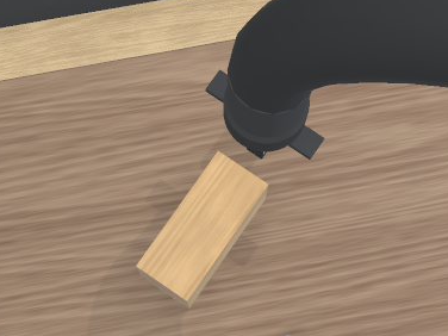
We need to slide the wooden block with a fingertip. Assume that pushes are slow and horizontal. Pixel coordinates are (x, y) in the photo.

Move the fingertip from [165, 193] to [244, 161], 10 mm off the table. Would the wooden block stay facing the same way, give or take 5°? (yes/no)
no
